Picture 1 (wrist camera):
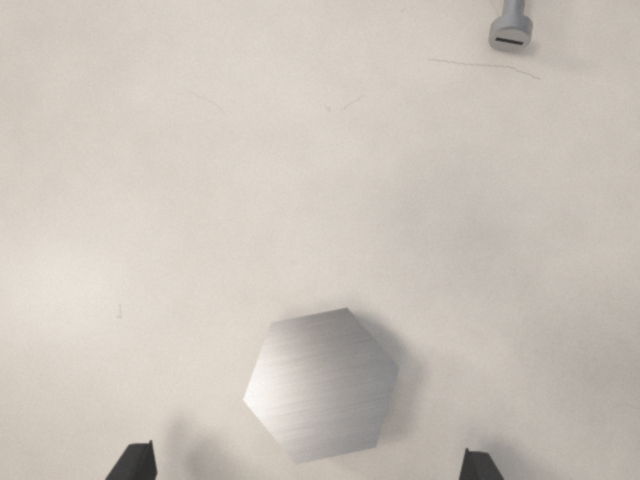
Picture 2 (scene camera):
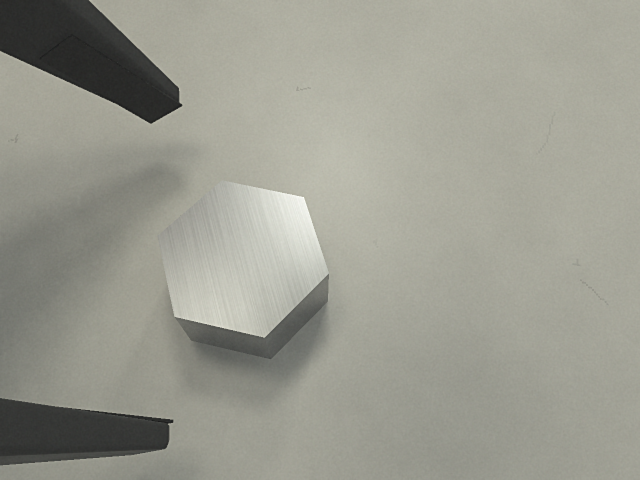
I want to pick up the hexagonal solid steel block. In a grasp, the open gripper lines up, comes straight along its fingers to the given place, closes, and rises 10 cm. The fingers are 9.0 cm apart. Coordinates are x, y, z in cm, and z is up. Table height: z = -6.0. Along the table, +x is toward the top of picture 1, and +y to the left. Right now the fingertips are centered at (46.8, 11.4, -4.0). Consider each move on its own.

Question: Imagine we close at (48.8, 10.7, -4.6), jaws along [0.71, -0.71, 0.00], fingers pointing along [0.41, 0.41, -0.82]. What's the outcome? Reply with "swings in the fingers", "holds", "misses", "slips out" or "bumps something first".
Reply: holds

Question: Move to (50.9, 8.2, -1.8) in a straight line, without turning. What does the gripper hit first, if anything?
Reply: Nothing

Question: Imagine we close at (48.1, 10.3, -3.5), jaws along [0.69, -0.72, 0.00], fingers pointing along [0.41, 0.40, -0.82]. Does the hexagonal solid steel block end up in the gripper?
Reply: No.

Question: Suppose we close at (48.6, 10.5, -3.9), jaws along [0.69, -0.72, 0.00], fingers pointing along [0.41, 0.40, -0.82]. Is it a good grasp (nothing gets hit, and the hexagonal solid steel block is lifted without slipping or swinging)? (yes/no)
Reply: yes

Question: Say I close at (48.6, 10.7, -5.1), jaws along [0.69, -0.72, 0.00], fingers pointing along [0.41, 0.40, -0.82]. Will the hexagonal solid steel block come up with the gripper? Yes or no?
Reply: Yes

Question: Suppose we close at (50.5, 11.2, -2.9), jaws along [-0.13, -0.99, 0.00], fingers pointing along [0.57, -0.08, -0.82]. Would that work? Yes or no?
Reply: No

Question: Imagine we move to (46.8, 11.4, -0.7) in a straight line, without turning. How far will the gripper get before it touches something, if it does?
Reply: All the way

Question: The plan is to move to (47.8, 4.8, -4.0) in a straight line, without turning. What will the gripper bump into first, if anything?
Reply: The hexagonal solid steel block

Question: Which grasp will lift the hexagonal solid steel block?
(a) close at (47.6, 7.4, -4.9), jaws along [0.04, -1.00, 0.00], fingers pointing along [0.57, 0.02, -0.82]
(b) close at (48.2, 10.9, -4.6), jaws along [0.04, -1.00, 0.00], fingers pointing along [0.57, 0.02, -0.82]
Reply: (b)
